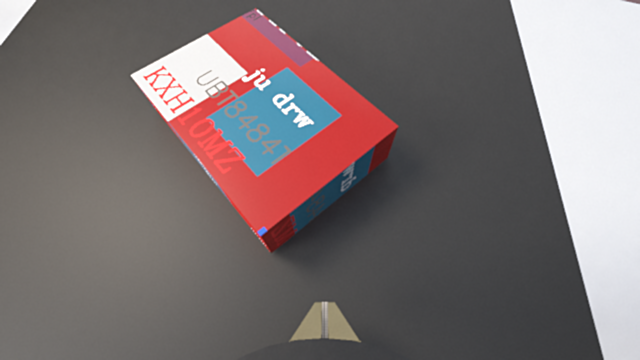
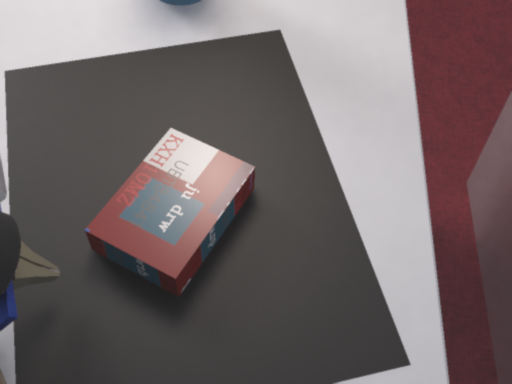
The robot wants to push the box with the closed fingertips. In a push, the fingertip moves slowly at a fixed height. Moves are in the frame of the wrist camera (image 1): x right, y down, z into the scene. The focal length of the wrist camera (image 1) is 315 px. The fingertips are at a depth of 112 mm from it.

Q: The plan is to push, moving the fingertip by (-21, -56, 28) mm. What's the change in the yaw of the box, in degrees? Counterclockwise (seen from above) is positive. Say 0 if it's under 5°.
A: 0
